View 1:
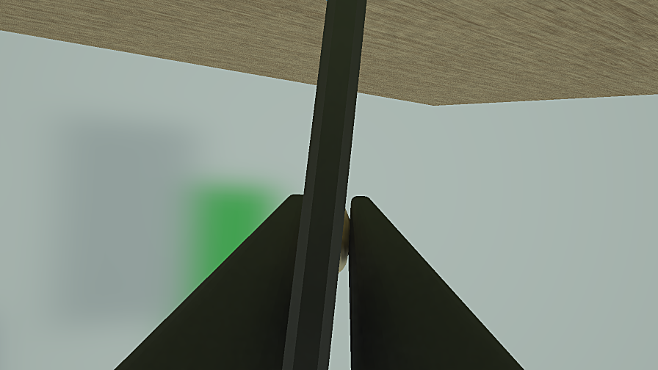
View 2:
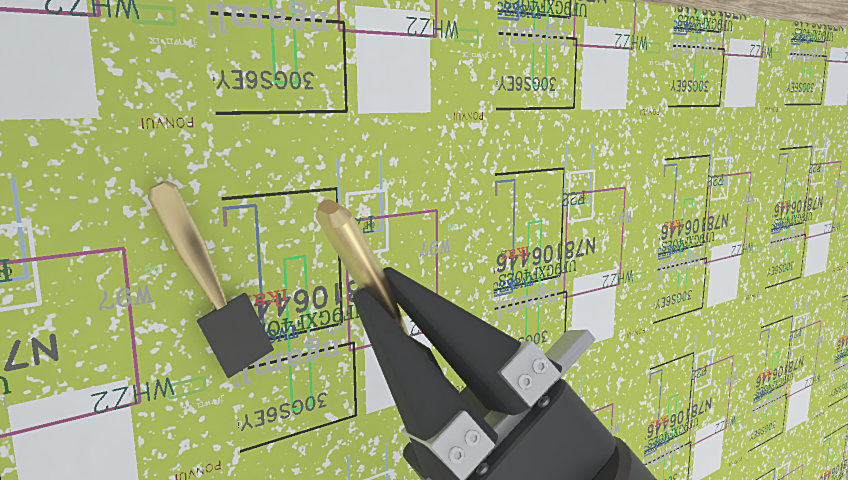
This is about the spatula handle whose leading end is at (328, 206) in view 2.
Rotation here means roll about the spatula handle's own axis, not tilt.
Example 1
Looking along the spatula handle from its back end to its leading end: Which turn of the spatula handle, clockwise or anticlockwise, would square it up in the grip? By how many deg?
5 degrees anticlockwise
